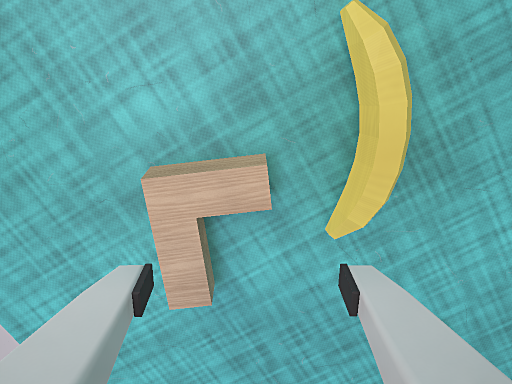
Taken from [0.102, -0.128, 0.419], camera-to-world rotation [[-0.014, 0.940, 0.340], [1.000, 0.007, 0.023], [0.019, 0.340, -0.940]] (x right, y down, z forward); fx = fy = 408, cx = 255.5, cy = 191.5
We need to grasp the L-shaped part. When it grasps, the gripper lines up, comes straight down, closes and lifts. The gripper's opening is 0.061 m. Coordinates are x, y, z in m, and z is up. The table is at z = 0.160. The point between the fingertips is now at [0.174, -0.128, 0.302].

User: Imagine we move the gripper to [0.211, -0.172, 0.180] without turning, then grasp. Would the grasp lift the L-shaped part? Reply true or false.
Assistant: true

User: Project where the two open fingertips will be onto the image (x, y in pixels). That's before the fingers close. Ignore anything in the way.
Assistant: [129, 223] and [225, 223]
